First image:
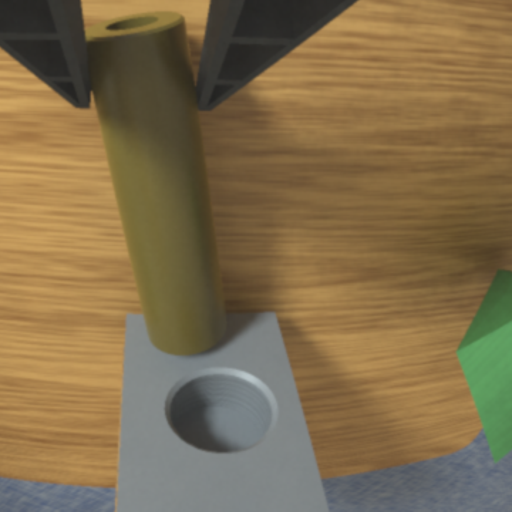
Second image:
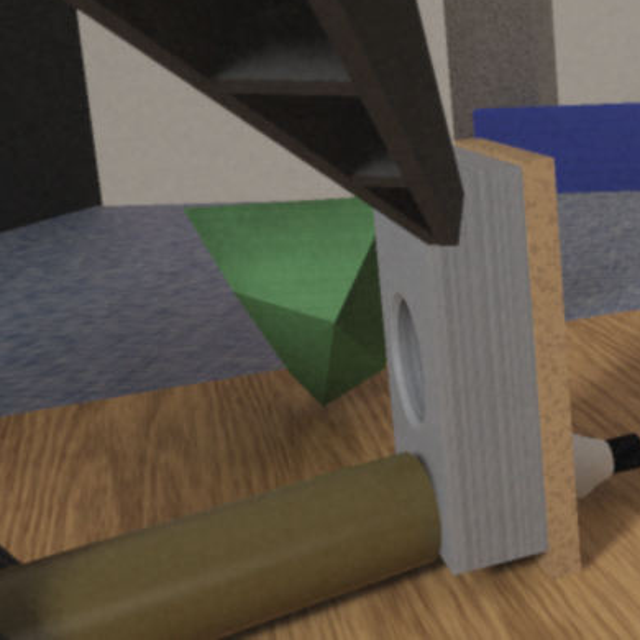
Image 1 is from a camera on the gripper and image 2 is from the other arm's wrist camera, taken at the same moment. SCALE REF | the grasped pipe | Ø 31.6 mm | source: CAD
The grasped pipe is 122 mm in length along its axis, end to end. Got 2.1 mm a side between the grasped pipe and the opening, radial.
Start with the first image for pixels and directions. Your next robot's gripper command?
Tilt the grasped pipe's tail end 11 deg to the right, pivoting on its tip. Move the grasped pipe 16.9 mm to the right and 36.9 mm toward the viewer. Then guide it straight in.
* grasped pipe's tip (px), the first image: (186, 326)
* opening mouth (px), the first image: (221, 408)
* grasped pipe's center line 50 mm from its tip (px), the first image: (168, 225)
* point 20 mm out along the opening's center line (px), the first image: (228, 372)
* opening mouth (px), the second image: (406, 361)
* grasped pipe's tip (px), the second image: (416, 506)
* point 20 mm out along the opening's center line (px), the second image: (335, 374)
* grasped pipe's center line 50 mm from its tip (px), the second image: (236, 564)
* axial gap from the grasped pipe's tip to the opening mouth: 3.1 mm
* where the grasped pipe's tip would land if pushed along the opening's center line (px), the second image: (427, 503)
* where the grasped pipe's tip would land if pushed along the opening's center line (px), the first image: (186, 332)
